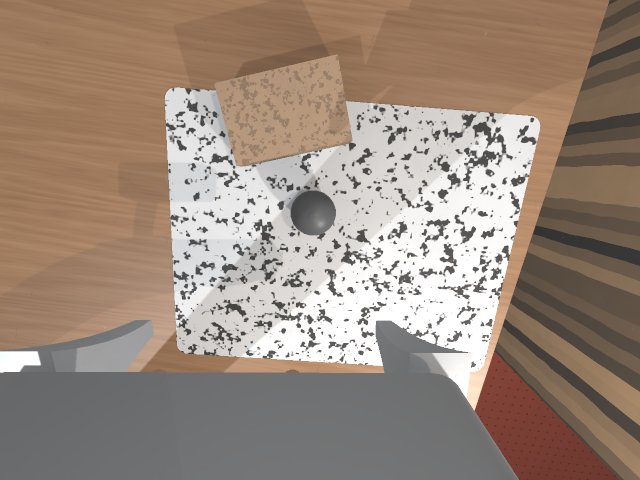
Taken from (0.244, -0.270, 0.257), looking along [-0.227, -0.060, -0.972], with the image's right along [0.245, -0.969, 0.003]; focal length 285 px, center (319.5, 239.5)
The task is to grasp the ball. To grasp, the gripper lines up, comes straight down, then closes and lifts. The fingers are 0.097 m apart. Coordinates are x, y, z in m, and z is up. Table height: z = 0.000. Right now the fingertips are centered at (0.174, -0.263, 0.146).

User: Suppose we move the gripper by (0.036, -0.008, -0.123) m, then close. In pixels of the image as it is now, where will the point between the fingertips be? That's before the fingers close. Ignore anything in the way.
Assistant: (311, 212)

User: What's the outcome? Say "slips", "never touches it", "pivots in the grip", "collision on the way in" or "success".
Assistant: success

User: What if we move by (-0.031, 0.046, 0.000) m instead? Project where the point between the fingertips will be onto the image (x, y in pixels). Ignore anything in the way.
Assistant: (149, 364)

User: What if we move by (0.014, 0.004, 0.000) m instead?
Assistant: (261, 297)

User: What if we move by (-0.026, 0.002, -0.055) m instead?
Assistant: (269, 315)

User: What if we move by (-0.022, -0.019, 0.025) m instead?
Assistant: (290, 424)

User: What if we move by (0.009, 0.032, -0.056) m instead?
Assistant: (234, 254)

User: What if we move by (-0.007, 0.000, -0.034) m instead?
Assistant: (273, 305)

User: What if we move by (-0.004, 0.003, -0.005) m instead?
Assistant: (258, 328)

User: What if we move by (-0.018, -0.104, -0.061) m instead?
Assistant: (425, 337)
